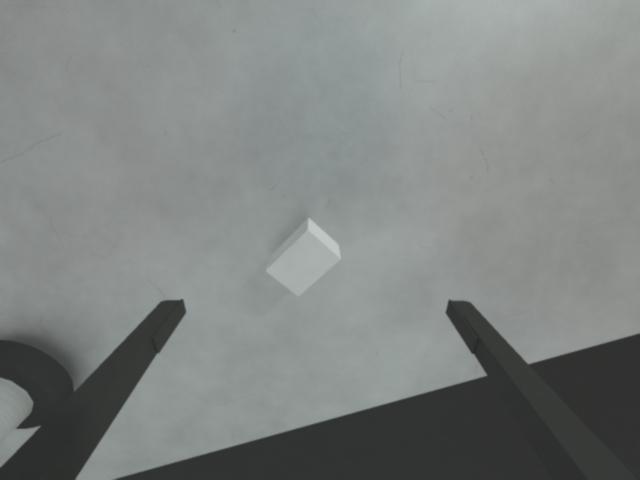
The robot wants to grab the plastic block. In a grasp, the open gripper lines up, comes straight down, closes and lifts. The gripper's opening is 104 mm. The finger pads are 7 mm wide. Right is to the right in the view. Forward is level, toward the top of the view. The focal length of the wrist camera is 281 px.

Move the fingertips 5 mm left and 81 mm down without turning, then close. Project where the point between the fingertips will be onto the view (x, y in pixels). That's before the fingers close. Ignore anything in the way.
(308, 230)

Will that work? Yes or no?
No
